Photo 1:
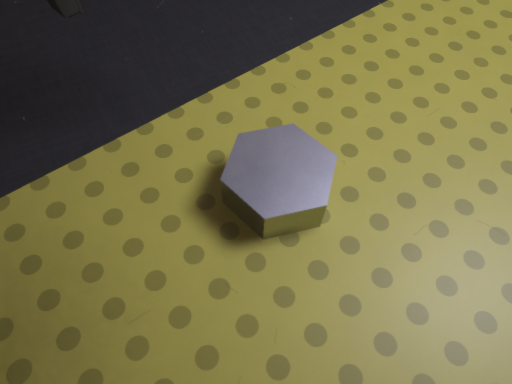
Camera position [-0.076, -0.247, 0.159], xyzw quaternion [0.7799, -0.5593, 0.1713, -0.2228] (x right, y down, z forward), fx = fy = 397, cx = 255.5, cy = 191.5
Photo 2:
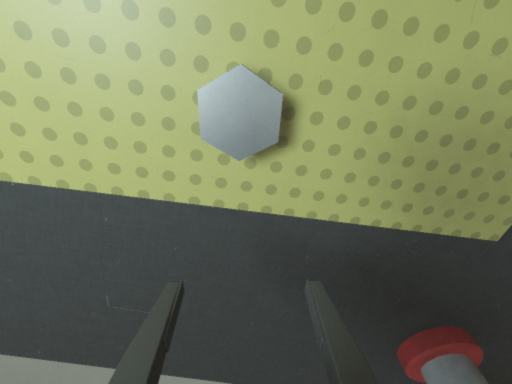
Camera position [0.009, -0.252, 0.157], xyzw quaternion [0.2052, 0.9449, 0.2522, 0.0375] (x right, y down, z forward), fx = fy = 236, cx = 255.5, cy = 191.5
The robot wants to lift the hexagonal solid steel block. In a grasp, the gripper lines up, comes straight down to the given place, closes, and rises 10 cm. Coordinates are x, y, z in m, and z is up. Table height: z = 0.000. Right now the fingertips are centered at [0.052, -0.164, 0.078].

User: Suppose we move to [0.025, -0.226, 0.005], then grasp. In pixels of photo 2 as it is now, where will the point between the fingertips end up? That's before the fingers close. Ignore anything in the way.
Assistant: [242, 113]

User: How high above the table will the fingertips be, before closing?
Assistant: 0.005 m

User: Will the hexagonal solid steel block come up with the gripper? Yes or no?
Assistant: Yes

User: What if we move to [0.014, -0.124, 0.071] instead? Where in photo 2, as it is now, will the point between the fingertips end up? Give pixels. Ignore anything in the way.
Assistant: [334, 297]

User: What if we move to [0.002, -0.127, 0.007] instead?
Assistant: [322, 219]
